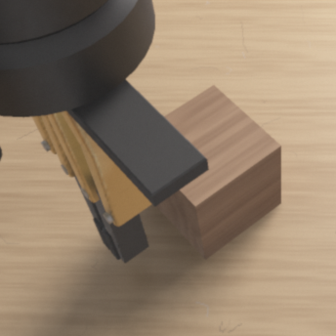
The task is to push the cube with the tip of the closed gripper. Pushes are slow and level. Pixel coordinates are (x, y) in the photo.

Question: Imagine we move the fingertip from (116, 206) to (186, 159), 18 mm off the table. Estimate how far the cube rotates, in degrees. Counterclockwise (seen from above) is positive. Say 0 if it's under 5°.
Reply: -21
